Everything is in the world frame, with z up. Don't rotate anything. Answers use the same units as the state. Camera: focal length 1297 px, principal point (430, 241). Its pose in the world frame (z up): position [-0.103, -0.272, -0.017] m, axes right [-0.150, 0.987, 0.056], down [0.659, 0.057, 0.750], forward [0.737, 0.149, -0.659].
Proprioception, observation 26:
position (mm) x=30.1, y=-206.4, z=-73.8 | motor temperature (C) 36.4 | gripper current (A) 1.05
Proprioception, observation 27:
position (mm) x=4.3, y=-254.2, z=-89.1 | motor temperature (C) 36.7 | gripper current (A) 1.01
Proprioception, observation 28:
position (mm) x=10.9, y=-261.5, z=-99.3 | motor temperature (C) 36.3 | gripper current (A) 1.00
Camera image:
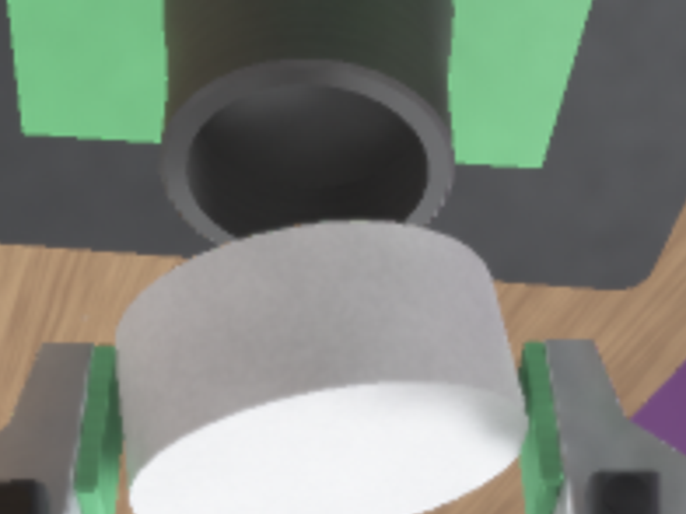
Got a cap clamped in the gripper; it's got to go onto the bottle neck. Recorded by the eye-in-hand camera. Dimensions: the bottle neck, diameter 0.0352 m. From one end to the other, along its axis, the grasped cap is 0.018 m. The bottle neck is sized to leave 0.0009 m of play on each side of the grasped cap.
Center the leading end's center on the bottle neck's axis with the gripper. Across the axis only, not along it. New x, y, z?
x=9.4, y=-261.7, z=-99.3
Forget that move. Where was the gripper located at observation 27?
x=4.3, y=-254.2, z=-89.1
